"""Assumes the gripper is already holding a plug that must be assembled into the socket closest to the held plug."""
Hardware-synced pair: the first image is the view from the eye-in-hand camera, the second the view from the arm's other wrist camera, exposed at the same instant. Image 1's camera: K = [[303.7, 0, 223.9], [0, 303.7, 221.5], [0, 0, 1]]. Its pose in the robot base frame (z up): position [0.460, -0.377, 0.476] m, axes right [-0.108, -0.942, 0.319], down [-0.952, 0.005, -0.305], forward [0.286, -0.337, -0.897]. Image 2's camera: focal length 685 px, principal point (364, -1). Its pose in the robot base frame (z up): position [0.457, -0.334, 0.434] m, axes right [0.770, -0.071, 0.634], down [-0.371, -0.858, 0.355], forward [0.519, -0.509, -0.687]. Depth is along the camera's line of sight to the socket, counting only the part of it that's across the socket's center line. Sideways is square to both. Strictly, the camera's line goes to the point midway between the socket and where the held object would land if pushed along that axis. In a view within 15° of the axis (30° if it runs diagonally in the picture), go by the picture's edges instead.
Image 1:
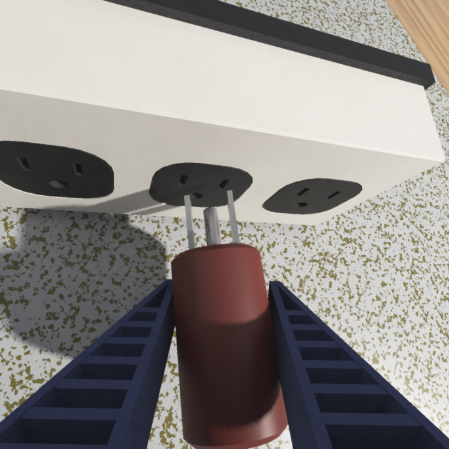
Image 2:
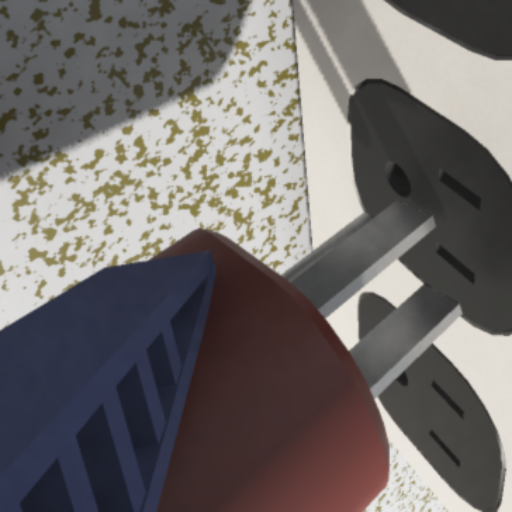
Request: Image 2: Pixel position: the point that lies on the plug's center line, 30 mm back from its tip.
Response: (197, 410)
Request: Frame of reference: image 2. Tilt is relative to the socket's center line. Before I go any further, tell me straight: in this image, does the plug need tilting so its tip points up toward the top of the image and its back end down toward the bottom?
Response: No
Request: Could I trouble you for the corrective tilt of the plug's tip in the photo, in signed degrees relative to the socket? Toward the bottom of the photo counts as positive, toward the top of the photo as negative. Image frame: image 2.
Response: +4.3°
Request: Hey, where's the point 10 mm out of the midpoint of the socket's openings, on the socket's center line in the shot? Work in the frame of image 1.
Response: (200, 218)
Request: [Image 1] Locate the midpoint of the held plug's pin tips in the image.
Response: (209, 202)
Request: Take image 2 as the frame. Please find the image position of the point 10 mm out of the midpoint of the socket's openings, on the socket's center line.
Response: (368, 243)
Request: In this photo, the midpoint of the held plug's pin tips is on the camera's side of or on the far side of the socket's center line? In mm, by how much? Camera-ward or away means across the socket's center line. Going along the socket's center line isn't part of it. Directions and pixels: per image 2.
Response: far side, 2 mm
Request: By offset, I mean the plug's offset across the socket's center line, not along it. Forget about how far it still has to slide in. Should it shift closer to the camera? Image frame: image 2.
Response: Yes
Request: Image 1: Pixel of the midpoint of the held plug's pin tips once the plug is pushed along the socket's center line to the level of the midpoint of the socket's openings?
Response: (208, 189)
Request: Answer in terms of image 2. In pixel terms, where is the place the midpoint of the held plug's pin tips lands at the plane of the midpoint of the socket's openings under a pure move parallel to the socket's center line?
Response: (430, 222)
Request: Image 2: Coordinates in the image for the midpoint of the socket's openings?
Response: (428, 204)
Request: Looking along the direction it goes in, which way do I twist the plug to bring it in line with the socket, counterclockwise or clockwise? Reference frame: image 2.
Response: Twist it 18.3° clockwise.
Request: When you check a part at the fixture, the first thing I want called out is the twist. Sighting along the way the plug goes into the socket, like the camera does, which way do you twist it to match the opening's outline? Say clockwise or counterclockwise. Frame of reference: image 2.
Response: clockwise
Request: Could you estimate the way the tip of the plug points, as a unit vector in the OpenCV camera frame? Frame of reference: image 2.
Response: [0.74, -0.39, 0.55]
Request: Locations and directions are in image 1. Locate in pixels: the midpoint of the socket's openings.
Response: (199, 189)
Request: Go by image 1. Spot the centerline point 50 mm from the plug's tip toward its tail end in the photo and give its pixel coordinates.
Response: (229, 374)
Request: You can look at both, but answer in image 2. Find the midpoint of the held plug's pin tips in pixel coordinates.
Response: (403, 240)
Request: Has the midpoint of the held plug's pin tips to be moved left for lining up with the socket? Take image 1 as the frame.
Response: yes
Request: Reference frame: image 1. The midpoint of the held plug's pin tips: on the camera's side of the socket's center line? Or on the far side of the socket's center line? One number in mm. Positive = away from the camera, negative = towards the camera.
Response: 0
